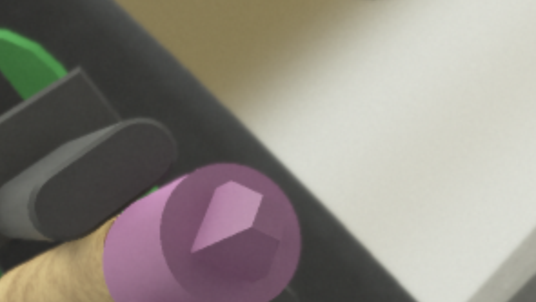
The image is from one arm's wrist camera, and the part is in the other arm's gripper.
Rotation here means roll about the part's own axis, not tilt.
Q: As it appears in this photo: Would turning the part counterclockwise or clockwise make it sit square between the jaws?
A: Clockwise
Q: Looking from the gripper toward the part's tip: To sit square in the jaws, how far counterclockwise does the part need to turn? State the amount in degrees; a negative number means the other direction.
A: +26
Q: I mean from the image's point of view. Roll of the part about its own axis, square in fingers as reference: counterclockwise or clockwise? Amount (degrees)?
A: 26 degrees counterclockwise
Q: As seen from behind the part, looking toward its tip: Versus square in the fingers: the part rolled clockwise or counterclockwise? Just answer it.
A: Clockwise
